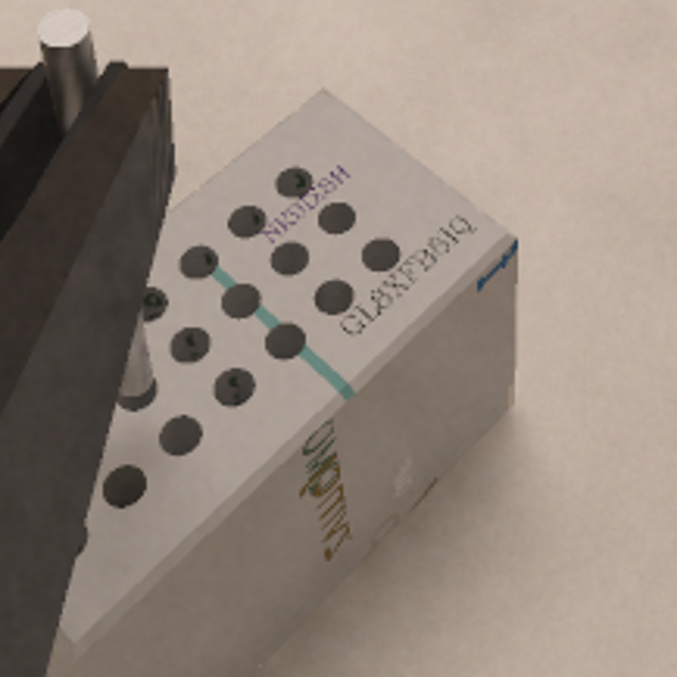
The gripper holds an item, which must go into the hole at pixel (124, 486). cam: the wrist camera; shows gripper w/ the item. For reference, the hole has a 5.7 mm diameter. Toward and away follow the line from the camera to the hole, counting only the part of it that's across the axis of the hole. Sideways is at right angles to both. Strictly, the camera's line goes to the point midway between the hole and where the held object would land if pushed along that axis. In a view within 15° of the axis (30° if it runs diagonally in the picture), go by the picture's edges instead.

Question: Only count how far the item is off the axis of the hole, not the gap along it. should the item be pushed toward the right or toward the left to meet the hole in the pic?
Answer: toward the left
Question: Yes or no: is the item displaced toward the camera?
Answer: No
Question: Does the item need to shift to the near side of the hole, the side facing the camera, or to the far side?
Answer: near
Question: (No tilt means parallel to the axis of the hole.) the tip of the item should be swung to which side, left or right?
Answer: right
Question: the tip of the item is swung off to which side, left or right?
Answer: left
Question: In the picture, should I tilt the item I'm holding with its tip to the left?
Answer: No
